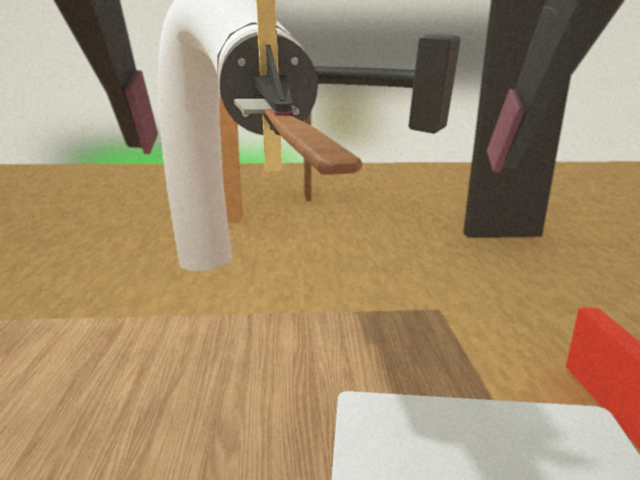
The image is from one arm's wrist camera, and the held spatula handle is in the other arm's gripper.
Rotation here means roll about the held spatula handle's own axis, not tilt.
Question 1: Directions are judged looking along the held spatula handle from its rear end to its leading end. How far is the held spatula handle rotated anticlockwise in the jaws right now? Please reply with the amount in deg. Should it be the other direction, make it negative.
2.3
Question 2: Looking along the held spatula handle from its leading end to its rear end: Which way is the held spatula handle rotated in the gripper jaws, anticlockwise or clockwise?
Clockwise
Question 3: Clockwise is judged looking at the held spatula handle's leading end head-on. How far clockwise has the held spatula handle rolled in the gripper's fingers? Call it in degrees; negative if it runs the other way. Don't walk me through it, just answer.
2.3
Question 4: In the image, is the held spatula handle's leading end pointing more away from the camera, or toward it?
Toward
